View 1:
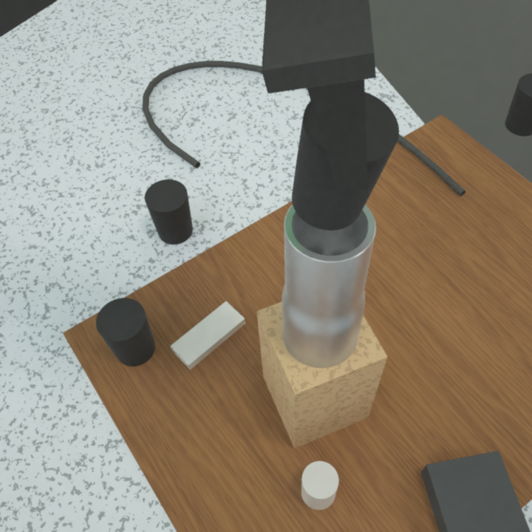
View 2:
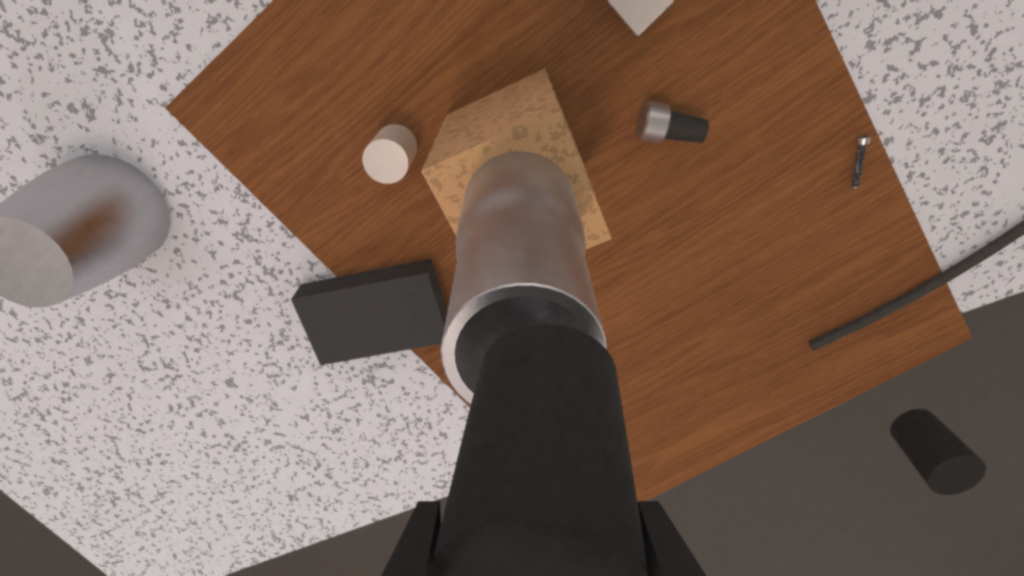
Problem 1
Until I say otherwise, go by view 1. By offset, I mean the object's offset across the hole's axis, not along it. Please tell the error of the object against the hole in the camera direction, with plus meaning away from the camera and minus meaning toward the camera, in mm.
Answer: +4.6 mm
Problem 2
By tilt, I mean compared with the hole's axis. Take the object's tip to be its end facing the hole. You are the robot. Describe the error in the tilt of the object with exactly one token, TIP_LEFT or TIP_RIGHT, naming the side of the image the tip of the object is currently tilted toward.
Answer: TIP_LEFT
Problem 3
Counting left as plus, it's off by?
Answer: 1.9 mm
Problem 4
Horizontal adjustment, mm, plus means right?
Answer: 1.9 mm
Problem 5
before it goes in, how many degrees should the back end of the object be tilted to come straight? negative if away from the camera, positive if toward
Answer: -4°
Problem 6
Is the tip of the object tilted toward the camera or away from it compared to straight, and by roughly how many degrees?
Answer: Away from the camera, 4°
